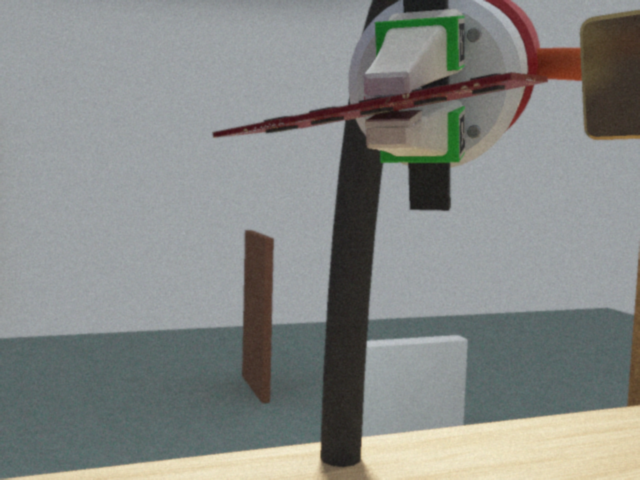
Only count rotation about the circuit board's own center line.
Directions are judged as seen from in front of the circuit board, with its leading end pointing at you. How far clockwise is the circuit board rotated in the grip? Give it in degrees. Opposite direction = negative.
-9.4
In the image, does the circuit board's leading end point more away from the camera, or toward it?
Toward
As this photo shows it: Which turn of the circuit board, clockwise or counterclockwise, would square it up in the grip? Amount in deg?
Clockwise, 9.4°
